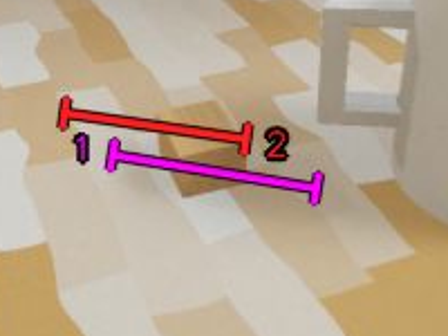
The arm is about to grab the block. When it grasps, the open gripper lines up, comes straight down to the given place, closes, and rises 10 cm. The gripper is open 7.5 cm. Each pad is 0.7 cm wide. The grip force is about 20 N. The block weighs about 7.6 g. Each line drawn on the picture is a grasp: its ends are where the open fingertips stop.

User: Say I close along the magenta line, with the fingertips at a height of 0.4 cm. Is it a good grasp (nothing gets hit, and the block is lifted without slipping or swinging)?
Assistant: Yes.
